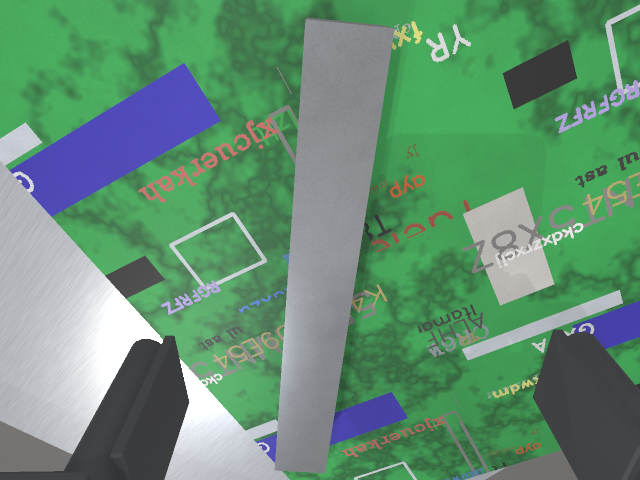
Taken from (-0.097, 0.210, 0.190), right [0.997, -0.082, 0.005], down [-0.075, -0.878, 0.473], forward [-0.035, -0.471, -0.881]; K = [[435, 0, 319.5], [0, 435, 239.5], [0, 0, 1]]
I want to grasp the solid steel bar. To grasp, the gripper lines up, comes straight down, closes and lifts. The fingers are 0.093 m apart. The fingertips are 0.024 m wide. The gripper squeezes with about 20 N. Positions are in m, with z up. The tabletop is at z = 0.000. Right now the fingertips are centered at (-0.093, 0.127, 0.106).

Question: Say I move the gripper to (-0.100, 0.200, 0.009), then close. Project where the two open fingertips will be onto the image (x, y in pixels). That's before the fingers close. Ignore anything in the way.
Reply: (190, 38) and (437, 34)

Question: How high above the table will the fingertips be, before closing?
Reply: 0.009 m

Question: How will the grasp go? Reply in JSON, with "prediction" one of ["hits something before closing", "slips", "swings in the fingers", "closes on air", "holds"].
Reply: {"prediction": "swings in the fingers"}

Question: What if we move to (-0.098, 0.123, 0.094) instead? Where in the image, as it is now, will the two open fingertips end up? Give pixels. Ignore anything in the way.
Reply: (180, 352) and (503, 347)

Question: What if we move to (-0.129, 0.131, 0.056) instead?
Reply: (120, 264) and (378, 260)
